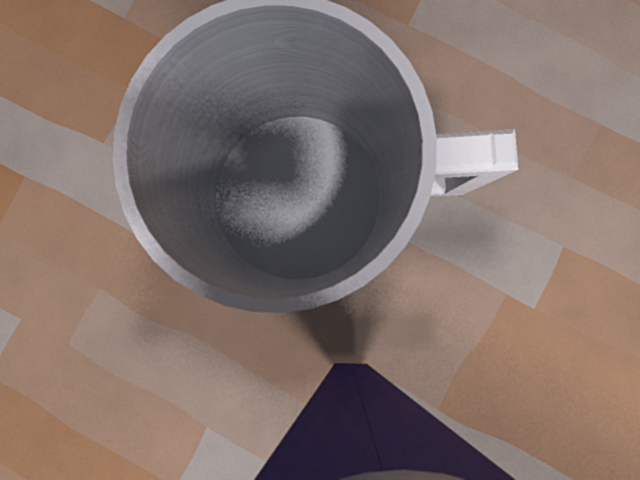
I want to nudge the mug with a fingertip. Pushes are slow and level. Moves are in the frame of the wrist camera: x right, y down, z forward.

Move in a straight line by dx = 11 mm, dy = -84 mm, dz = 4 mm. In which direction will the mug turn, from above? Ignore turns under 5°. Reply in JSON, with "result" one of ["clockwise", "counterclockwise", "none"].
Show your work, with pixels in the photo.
The push goes from [350, 374] to [373, 178].
In the photo, it goes mostly up.
The center of mass is at [306, 184]. Projected to the push's height, it's at [309, 193].
The push's line passes right of the center of mass.
Pushing up, right of the center of mass, turns it counterclockwise.
Answer: {"result": "counterclockwise"}

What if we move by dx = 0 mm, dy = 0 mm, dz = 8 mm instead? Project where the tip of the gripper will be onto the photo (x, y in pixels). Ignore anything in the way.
[348, 367]
